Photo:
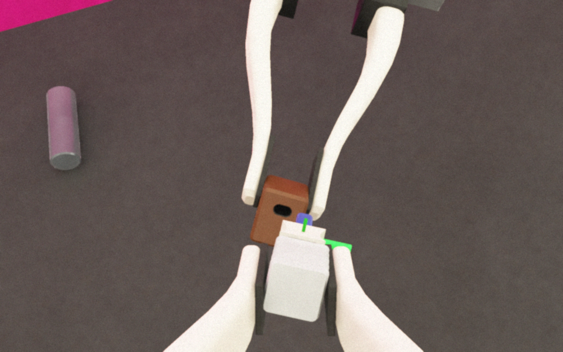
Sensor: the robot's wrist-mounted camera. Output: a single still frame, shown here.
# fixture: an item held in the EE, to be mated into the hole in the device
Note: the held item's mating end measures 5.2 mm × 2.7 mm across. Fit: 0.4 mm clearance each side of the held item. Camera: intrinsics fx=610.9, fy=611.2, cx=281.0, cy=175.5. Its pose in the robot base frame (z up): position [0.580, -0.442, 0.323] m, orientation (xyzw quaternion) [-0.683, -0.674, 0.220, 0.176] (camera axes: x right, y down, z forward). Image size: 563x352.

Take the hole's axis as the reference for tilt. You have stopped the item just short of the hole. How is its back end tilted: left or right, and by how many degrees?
Left, 2.0°

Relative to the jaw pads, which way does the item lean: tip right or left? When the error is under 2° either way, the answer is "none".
right

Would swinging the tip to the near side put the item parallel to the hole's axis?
yes

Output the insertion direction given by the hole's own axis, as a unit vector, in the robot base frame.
[-0.74, 0.00, -0.67]

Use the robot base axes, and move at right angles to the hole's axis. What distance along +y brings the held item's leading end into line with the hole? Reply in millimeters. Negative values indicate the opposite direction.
-7.7

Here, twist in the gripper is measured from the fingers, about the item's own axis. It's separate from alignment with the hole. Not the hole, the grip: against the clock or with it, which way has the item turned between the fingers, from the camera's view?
with

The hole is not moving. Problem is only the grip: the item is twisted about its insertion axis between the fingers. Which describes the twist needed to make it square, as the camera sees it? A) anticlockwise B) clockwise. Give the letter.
A

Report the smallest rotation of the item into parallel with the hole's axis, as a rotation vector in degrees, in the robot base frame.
[-1, 2, 1]

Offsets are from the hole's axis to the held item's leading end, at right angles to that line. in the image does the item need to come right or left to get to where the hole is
left

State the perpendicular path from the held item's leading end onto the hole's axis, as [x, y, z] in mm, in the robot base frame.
[1.0, -7.7, -1.1]

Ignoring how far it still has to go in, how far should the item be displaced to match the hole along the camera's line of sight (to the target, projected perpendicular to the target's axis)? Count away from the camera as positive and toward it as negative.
+2.4 mm

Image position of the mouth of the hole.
[282, 210]

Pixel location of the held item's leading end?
[304, 217]

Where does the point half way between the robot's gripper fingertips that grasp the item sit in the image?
[296, 265]

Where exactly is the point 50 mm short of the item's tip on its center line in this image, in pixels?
[296, 279]

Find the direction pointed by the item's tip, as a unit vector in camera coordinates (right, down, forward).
[0.08, -0.23, 0.97]

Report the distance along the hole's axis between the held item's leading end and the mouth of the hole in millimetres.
11.8 mm

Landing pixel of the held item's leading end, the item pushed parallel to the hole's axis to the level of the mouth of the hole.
[305, 206]

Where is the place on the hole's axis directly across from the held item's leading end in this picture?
[280, 222]
